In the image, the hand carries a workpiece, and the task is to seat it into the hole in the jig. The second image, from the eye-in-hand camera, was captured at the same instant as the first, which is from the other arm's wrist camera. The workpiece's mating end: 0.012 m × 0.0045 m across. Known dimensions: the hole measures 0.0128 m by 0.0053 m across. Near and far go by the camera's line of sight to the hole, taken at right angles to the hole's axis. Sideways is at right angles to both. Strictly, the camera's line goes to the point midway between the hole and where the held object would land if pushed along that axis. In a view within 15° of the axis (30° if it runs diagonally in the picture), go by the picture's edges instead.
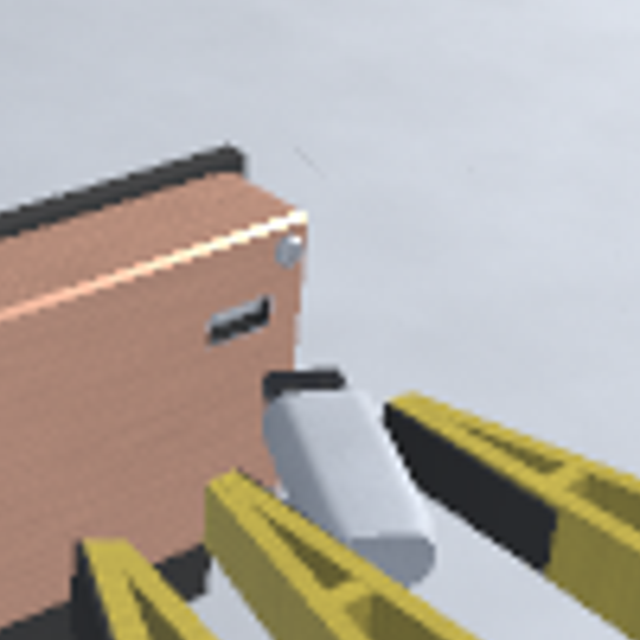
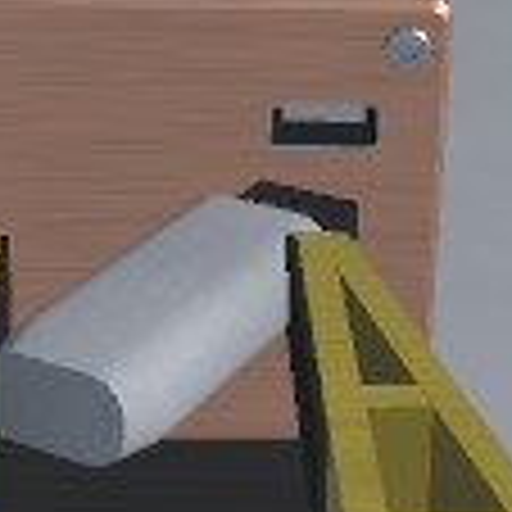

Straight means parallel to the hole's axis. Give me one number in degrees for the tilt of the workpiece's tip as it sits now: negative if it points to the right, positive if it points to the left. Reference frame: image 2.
-28°

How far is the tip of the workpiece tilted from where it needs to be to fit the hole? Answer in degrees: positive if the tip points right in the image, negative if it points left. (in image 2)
+28°

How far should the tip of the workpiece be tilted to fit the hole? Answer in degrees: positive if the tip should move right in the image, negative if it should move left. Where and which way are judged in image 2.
-28°

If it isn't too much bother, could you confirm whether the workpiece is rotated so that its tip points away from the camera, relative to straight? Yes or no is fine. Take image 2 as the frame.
Yes

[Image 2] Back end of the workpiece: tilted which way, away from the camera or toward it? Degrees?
Toward the camera, 13°

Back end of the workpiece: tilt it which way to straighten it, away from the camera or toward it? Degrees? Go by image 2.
Away from the camera, 13°

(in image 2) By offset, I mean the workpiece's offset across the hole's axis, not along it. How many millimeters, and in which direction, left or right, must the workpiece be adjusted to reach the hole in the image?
3.5 mm, right
